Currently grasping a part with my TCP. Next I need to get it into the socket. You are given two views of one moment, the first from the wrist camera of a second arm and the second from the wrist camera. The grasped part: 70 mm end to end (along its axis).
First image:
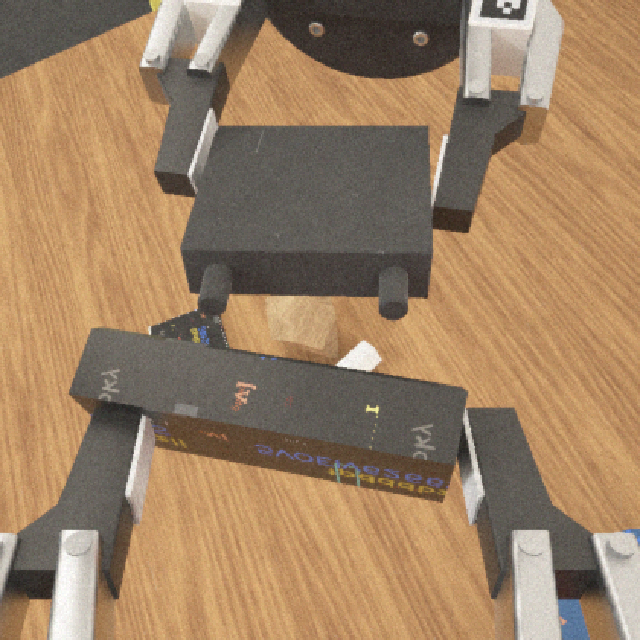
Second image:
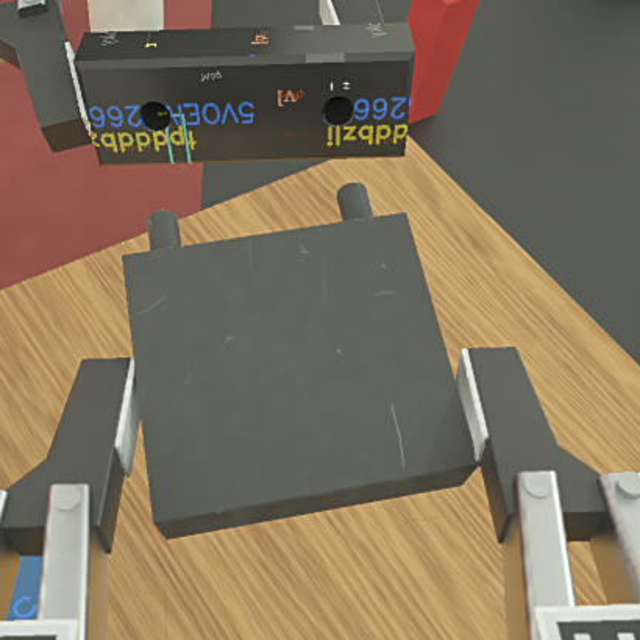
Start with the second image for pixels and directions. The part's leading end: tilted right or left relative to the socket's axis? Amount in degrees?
11 deg left

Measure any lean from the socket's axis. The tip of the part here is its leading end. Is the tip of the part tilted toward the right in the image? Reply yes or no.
no

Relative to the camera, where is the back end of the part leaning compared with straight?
Away from the camera

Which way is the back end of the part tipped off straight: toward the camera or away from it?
The back end is tipped away from the camera.

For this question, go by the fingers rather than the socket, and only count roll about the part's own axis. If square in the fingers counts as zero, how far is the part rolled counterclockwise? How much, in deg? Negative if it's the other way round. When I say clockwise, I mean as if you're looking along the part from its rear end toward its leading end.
-2

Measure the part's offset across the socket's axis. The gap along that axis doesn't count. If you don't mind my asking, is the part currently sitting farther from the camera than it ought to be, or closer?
farther
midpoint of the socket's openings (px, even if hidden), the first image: [282, 380]
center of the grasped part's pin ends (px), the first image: [301, 309]
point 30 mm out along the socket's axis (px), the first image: [314, 259]
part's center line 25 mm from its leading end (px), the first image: [309, 242]
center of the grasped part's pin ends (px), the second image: [257, 204]
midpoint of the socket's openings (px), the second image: [246, 114]
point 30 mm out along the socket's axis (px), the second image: [243, 188]
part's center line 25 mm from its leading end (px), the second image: [276, 300]
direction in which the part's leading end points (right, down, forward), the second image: [-0.19, -0.91, 0.36]
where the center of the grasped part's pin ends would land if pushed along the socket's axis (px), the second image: [258, 150]
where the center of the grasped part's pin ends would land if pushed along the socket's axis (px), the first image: [278, 396]
